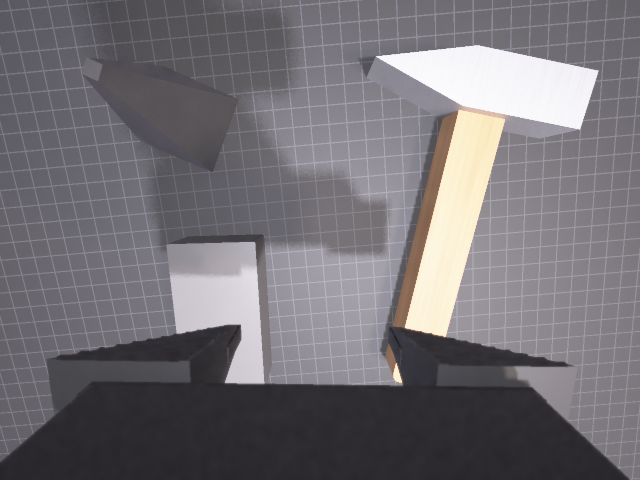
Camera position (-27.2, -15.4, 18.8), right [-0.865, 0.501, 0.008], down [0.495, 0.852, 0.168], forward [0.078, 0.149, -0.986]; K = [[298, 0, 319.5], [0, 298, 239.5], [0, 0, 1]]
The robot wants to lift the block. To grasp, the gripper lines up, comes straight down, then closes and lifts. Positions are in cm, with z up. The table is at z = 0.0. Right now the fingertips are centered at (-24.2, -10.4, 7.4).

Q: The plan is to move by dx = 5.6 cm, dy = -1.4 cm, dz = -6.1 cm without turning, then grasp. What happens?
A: It's held firmly, and lifts cleanly.

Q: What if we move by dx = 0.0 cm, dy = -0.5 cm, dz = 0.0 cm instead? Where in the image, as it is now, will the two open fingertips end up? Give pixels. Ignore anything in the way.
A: (234, 321) and (382, 323)

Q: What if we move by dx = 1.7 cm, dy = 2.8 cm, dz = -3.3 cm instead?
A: (257, 359) and (369, 361)
